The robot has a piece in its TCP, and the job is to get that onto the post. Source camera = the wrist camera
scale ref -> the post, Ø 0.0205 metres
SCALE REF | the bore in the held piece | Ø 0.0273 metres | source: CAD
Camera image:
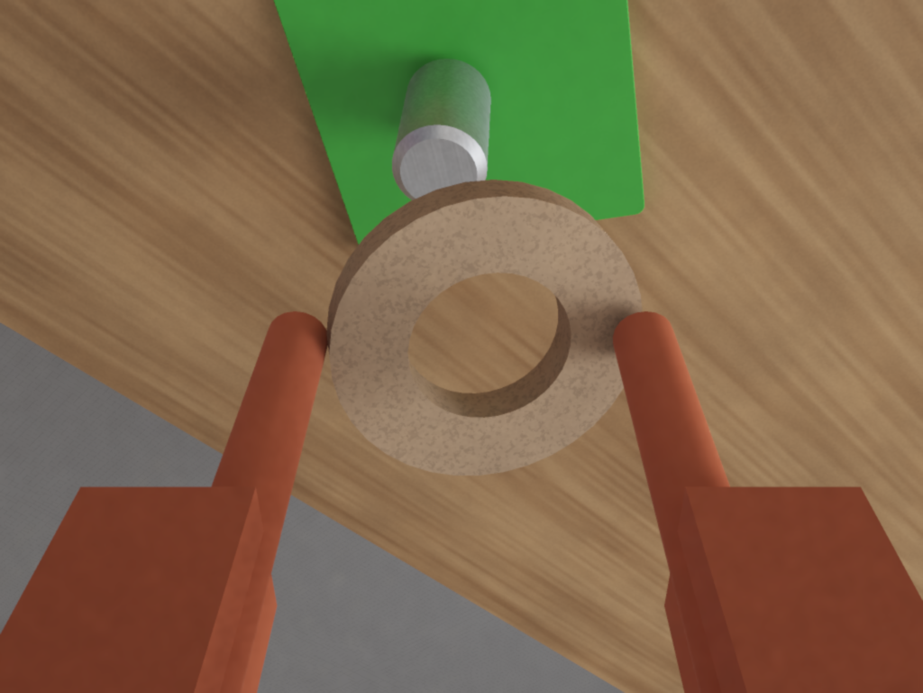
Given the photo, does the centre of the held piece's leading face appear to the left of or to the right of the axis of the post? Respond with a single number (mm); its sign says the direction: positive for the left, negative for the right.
-10.6
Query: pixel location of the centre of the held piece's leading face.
(481, 326)
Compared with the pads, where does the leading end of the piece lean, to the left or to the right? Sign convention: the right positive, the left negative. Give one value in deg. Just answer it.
-11
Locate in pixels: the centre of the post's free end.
(438, 173)
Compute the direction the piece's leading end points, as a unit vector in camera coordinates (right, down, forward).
[-0.19, -0.50, 0.84]
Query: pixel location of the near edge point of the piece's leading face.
(489, 179)
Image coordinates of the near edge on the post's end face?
(441, 138)
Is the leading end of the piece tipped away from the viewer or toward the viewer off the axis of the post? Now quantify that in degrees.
Away, 12°
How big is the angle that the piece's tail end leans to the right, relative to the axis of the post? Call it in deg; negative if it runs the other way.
13
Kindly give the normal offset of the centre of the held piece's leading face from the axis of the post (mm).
10.6 mm
